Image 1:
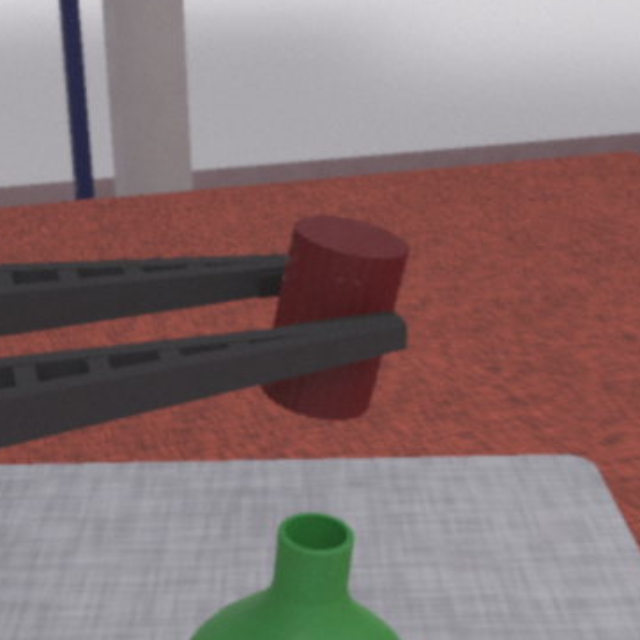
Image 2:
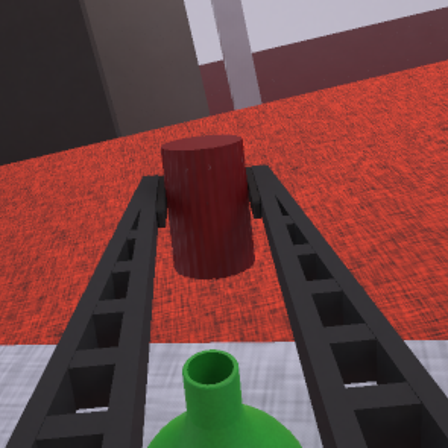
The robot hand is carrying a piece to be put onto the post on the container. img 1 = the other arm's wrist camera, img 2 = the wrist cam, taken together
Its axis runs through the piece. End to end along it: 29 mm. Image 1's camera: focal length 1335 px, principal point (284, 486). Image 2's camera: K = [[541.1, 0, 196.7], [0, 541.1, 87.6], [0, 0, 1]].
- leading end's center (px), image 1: (314, 394)
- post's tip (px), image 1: (316, 532)
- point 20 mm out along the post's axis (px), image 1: (326, 440)
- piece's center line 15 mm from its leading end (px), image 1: (333, 315)
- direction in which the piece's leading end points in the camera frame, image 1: [-0.20, 0.86, 0.47]
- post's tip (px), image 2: (210, 367)
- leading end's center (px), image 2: (214, 262)
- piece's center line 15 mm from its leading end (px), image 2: (207, 200)
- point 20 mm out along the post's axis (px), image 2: (202, 297)
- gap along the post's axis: 3.2 cm
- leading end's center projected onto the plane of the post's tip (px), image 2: (226, 378)
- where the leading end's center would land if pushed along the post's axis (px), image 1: (298, 545)
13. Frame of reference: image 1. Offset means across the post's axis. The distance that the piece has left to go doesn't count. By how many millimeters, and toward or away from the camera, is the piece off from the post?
5 mm toward the camera.
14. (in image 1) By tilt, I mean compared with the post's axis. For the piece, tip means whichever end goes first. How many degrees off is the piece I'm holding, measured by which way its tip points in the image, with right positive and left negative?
-6°
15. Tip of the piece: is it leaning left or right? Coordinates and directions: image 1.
Left.
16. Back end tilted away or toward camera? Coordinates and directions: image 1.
away
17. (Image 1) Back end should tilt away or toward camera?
toward
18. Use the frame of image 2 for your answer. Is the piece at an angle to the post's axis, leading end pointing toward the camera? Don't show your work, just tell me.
yes
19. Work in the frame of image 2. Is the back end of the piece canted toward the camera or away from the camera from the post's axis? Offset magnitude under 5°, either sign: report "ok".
away
